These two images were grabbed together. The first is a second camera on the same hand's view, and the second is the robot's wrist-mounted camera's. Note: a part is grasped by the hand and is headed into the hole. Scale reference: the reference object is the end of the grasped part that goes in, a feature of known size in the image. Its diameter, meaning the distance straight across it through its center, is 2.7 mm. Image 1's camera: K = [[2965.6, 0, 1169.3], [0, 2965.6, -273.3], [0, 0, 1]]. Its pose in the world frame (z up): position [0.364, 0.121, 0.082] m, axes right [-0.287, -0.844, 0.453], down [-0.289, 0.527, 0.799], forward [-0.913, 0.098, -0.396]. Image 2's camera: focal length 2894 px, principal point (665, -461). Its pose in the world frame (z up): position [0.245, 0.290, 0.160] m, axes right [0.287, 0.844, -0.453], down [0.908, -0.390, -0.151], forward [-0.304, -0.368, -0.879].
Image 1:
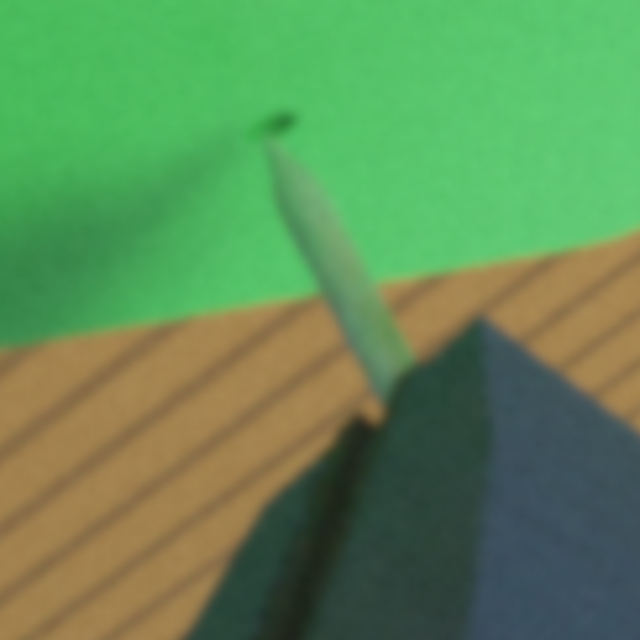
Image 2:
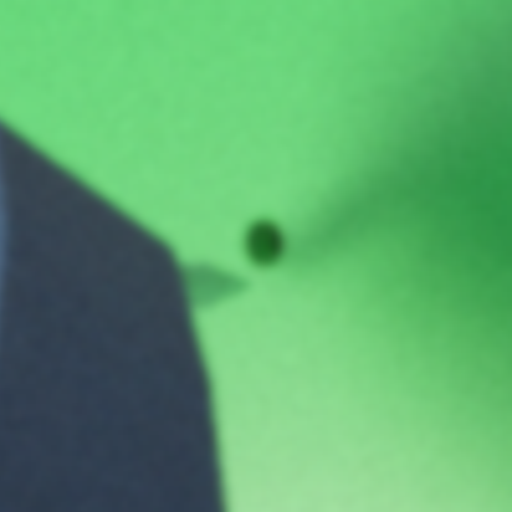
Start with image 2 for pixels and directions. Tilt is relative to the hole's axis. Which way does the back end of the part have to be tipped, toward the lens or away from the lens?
Toward the lens

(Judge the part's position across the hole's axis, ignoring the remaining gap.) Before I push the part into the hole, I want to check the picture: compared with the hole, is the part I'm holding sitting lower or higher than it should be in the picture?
lower

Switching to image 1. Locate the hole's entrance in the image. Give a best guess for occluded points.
(270, 127)

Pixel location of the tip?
(266, 136)

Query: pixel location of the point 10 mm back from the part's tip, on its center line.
(349, 292)

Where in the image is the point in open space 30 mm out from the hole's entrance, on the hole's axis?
(468, 633)

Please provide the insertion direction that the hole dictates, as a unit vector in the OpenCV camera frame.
[-0.45, -0.80, 0.40]

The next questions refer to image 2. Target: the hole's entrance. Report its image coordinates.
(263, 243)

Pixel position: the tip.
(250, 285)

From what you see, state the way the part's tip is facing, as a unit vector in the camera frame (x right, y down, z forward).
[0.54, 0.20, 0.82]

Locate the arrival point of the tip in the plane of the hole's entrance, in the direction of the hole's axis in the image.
(263, 283)

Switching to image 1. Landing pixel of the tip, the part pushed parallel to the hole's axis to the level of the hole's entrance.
(257, 114)
